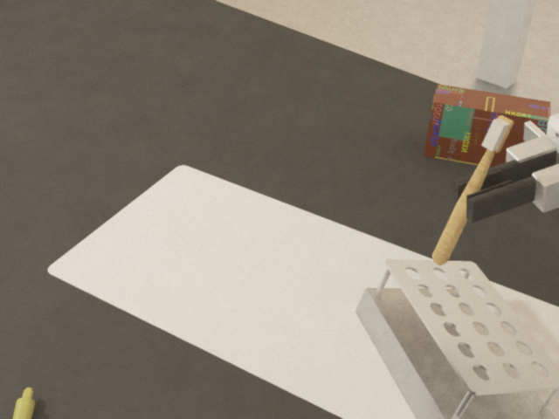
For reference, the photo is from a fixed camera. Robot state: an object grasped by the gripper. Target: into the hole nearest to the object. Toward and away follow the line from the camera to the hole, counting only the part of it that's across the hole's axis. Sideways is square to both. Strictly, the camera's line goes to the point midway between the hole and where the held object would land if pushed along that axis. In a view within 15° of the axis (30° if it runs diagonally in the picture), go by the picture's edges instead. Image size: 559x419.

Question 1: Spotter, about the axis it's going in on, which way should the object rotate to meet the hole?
Clockwise
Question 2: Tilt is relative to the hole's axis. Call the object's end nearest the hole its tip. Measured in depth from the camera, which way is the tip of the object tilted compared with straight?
Toward the camera
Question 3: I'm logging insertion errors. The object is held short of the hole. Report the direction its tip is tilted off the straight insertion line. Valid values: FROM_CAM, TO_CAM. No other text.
TO_CAM
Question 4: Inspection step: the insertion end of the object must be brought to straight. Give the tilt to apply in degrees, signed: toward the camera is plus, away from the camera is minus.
-2°
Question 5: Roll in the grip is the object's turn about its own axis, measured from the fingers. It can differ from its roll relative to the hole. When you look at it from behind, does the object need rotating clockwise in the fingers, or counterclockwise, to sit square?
clockwise
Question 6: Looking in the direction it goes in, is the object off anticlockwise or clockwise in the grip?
anticlockwise
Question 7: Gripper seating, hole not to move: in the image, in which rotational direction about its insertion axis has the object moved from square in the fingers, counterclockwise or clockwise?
Counterclockwise
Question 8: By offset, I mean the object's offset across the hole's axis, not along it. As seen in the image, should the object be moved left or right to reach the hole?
Right
